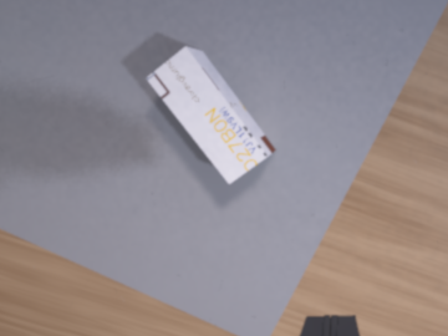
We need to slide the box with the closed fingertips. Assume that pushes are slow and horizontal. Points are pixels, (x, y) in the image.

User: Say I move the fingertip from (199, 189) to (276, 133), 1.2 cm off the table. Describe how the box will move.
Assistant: It slides, and turns counterclockwise by about 50° (seen from above).
